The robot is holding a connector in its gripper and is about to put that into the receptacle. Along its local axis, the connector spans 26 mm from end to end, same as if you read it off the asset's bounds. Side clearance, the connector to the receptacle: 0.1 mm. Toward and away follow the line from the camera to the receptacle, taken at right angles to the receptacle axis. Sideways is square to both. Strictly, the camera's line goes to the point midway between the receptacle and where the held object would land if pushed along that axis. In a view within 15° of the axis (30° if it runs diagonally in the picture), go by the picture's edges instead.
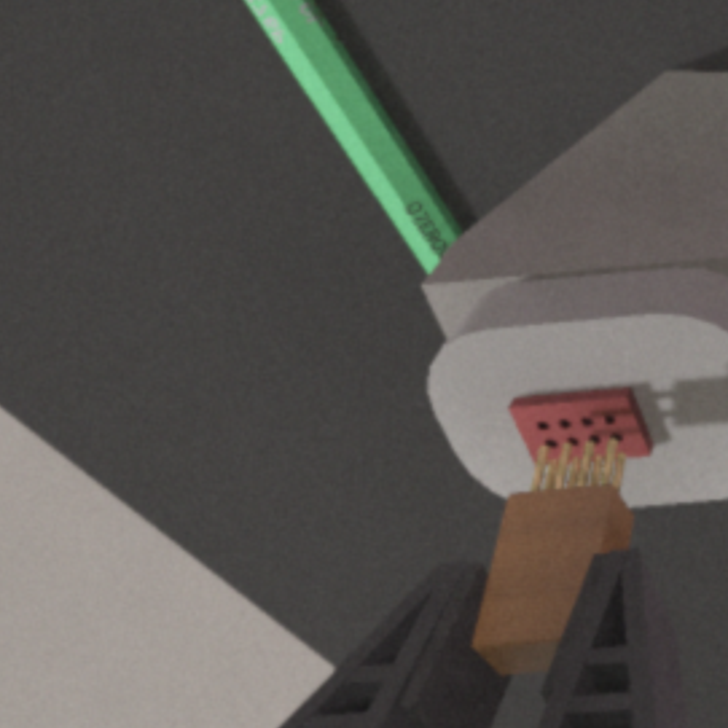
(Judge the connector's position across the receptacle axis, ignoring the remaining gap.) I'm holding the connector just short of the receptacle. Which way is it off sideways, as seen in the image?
Right.

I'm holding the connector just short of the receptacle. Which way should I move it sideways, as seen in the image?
Left.

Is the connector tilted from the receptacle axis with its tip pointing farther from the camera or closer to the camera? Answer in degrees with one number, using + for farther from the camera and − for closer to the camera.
-12

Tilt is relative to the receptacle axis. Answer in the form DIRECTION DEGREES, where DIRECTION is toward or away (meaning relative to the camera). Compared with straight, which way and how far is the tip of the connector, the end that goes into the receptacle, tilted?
toward 12

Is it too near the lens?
Yes

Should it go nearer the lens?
No

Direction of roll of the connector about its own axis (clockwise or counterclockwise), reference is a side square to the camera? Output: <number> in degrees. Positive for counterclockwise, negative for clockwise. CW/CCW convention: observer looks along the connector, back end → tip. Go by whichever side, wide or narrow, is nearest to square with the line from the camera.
28

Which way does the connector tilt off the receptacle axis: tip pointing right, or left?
Left

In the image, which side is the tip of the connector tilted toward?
Left
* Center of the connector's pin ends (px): [583, 452]
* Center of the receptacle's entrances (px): [580, 432]
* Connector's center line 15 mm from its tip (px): [559, 565]
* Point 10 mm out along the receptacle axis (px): [553, 488]
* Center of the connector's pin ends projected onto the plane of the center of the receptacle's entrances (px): [593, 431]
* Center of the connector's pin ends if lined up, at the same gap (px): [570, 453]
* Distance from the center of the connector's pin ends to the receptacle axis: 0.0015 m
